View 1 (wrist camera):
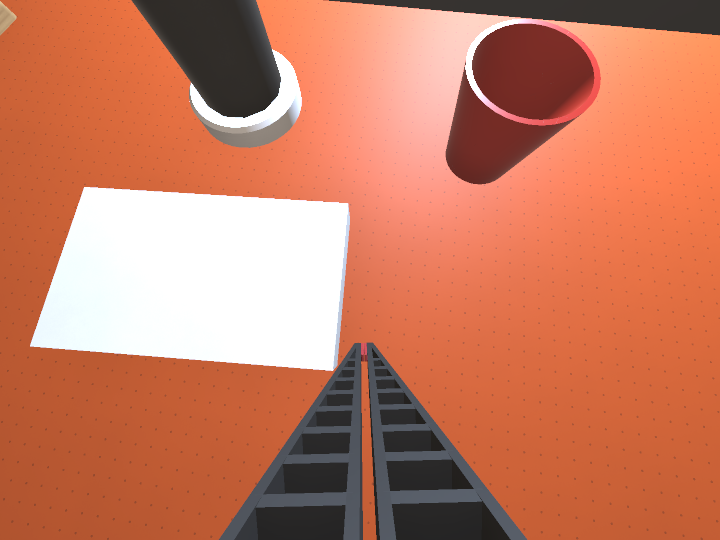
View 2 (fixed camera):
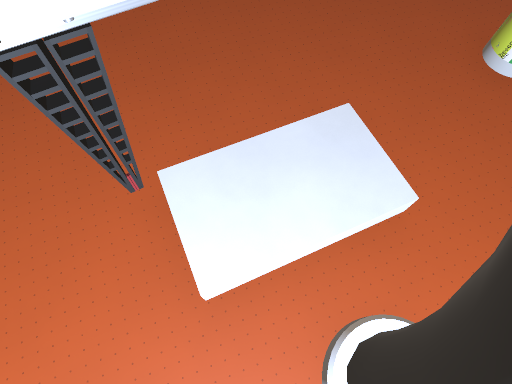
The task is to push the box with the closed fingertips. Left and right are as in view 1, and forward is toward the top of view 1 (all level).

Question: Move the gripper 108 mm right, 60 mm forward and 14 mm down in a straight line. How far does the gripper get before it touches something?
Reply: All the way
